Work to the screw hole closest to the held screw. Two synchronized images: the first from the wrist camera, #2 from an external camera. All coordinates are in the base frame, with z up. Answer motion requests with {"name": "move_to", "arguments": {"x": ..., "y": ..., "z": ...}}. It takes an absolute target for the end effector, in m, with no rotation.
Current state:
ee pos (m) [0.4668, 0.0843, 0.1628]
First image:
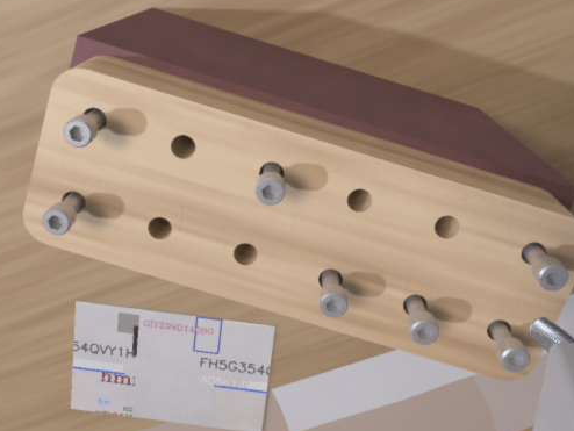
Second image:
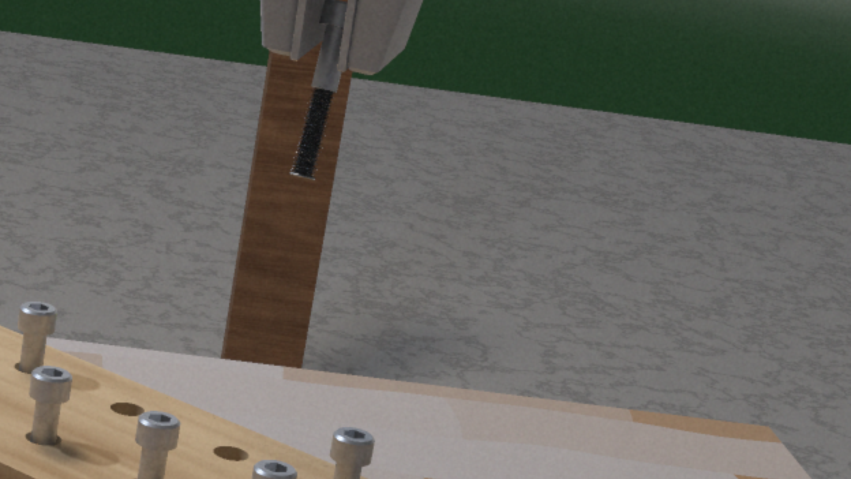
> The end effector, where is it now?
[0.4668, 0.0843, 0.1628]
